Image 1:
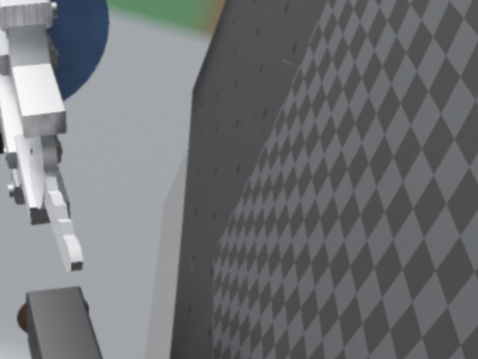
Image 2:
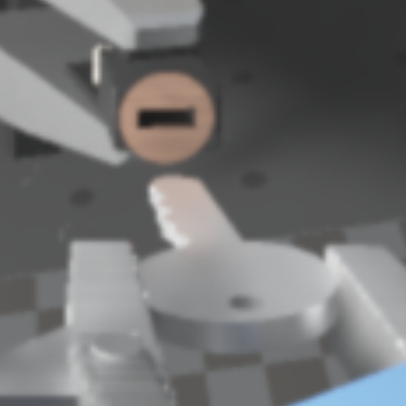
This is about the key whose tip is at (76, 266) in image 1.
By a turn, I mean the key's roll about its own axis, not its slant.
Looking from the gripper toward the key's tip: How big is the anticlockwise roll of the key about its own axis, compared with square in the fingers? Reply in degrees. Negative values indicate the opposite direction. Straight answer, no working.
+6

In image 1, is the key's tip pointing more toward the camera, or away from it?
Toward

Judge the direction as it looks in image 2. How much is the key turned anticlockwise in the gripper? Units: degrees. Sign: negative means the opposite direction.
+6
